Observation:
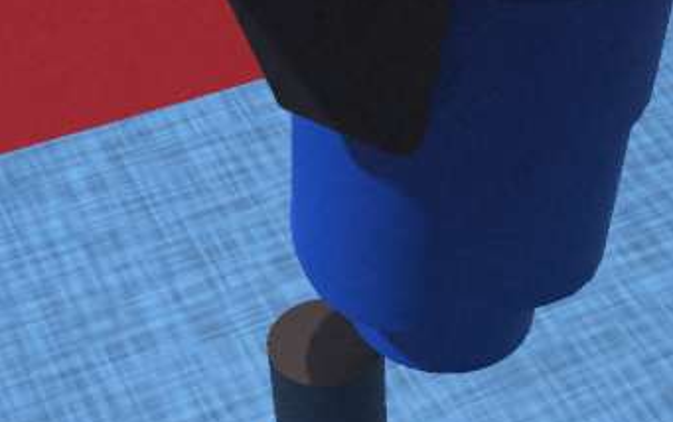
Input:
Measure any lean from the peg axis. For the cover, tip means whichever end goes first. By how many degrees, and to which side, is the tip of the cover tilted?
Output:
4° to the left
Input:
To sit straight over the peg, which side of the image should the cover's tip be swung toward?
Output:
Right
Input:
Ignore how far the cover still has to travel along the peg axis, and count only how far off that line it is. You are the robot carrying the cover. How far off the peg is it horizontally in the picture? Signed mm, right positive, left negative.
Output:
+12.5 mm
